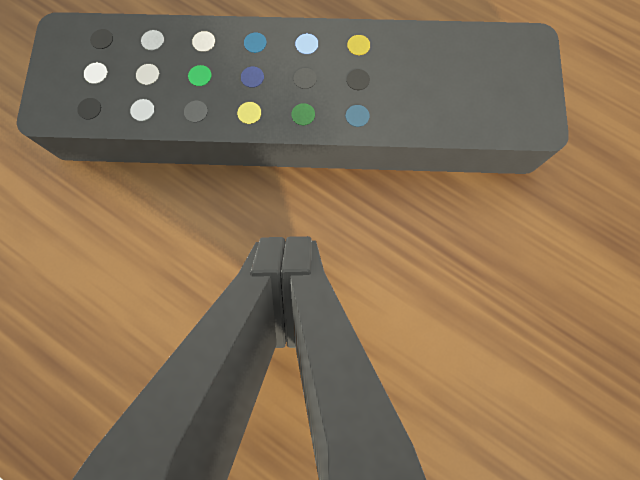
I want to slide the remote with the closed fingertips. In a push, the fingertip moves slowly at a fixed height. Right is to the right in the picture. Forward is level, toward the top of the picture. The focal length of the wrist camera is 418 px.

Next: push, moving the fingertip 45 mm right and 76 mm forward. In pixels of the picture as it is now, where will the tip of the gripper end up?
(431, 38)

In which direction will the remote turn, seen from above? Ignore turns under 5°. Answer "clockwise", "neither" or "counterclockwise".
counterclockwise
